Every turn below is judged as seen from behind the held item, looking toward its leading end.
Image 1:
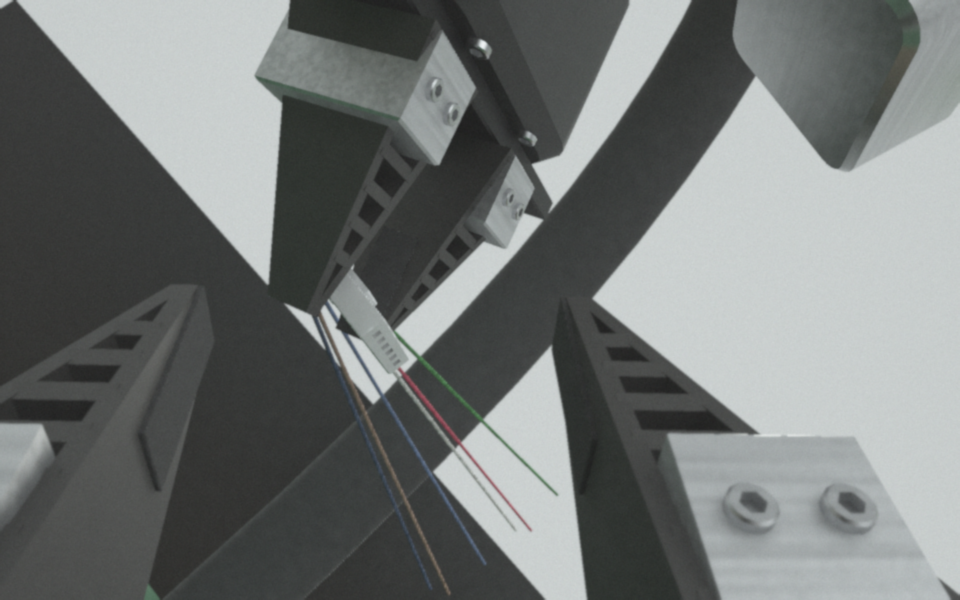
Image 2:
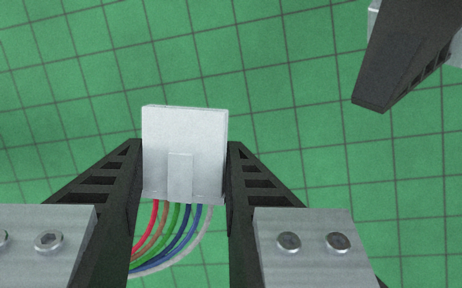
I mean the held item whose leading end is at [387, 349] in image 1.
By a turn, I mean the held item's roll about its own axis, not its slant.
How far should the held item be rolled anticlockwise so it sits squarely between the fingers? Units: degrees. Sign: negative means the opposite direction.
-13
